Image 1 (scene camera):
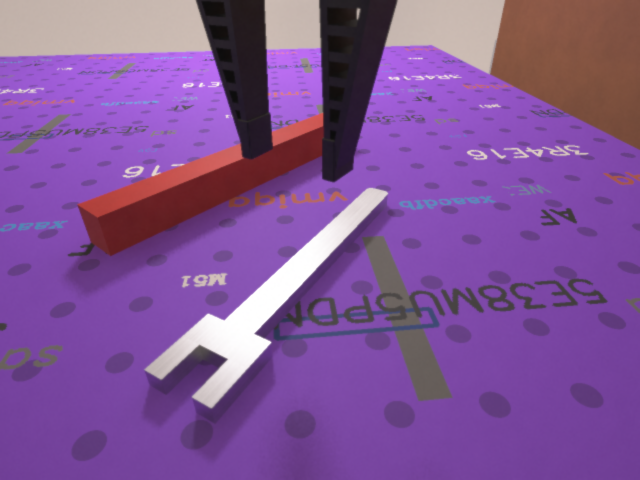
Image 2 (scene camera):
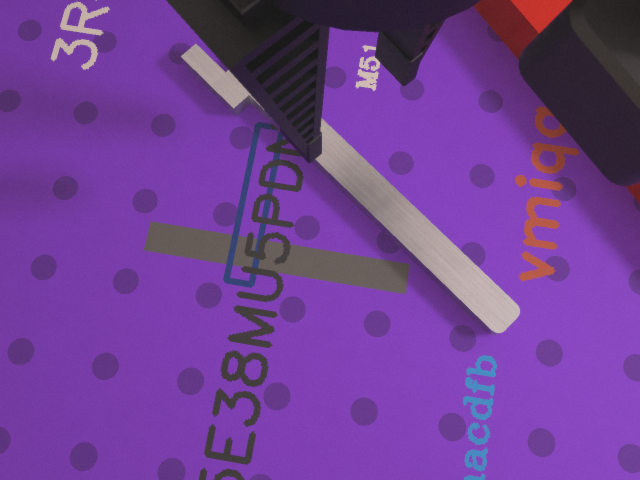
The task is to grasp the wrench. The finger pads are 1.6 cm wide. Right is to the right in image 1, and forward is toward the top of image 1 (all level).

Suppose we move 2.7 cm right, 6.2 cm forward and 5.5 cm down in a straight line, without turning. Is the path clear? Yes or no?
Yes
